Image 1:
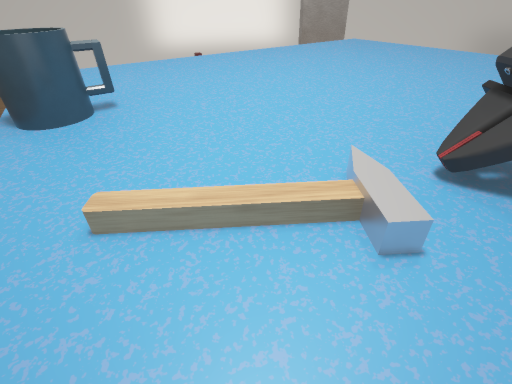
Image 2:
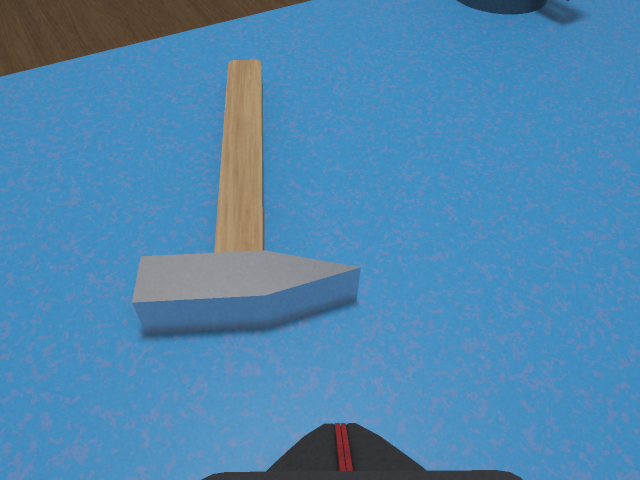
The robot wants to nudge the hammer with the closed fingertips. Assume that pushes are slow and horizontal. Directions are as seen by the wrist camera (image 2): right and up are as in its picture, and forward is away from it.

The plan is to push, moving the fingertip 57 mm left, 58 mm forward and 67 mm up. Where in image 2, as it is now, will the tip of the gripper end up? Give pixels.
(199, 228)

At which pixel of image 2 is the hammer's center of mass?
(233, 272)

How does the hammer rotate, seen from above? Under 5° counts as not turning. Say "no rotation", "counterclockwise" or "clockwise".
no rotation
